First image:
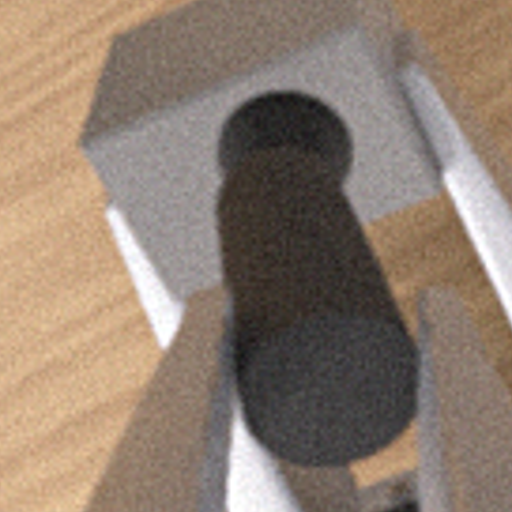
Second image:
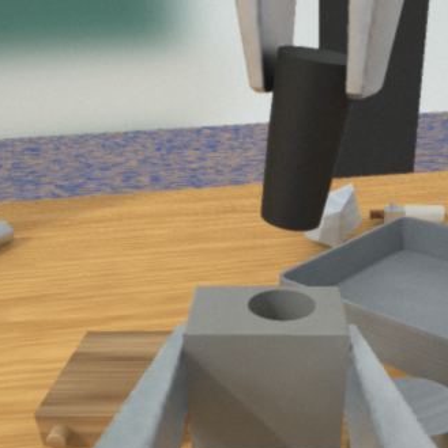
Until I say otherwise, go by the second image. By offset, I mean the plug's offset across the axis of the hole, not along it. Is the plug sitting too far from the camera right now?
Yes
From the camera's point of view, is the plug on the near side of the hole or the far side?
The far side.
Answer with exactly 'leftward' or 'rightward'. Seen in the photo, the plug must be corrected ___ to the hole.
leftward
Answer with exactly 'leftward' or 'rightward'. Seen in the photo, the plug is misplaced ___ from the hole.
rightward
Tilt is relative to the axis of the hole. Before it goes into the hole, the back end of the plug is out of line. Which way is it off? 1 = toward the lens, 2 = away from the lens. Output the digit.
1
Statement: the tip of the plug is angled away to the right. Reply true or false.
false
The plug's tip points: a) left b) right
a
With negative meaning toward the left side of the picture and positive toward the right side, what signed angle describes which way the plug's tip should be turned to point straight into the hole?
+8.2°
